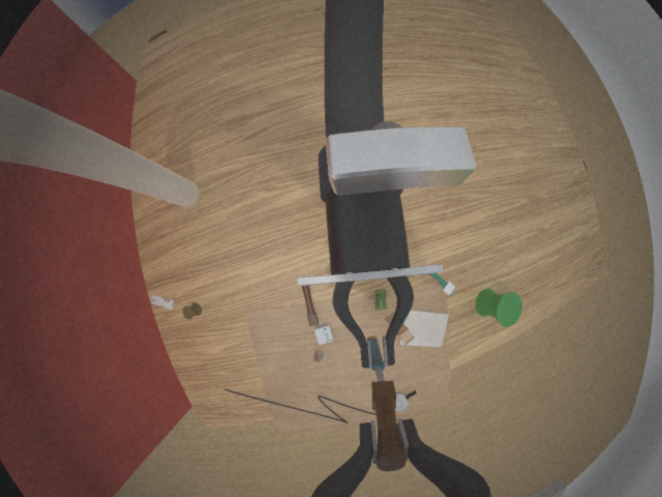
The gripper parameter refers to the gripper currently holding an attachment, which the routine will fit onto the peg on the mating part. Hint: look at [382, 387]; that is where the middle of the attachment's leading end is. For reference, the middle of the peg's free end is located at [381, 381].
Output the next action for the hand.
Tilt the attachment's back end 2° to the right, pivoting on its leading end. Then guide it straight on.
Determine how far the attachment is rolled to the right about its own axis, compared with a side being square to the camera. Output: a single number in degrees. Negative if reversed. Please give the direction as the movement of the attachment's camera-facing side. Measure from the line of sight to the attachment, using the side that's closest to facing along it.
6
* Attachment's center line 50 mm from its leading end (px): [388, 434]
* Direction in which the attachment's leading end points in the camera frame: [0.08, -0.03, 1.00]
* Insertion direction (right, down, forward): [0.04, -0.02, 1.00]
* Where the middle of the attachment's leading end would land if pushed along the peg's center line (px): [381, 381]
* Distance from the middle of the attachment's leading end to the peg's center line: 0 mm
